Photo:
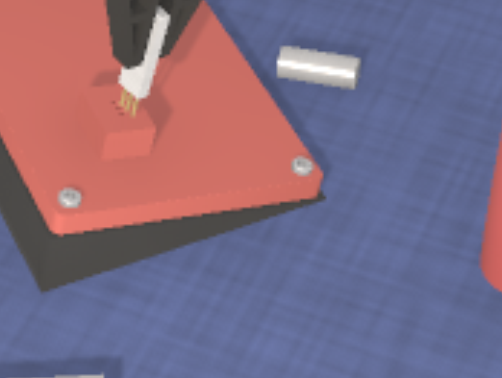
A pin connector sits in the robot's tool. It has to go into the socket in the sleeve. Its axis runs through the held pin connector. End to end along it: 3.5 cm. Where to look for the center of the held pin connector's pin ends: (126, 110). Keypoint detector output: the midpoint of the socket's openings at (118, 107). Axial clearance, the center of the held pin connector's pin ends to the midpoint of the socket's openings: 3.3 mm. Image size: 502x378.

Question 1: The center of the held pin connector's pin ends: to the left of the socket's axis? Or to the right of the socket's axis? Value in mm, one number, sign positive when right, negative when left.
2.6
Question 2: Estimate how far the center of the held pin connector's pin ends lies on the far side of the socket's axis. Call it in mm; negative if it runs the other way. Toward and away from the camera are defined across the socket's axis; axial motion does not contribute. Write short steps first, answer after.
Tip at (126, 110), socket at (118, 107)
Gap along the axis ≈ 3.3 mm
Pushed straight in, it lands at (124, 119)
Its miss has a component of 10.1 px to the near side
Scale that way ≈ 2.19 px/mm
Offset = 10.1 / 2.19 = 4.6 mm
=> -4.6
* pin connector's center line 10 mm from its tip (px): (134, 81)
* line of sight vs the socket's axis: 53 deg
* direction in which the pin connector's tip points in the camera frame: [-0.25, 0.86, 0.45]
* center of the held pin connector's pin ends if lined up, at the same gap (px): (120, 98)
